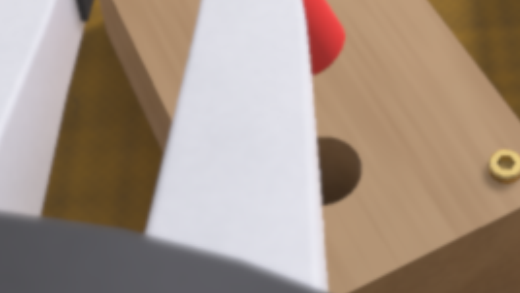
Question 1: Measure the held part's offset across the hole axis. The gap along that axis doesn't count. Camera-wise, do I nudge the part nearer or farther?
farther

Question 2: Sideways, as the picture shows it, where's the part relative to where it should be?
Too far right

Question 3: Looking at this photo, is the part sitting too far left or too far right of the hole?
It's sitting too far right.

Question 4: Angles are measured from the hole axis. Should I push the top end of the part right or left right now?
Right
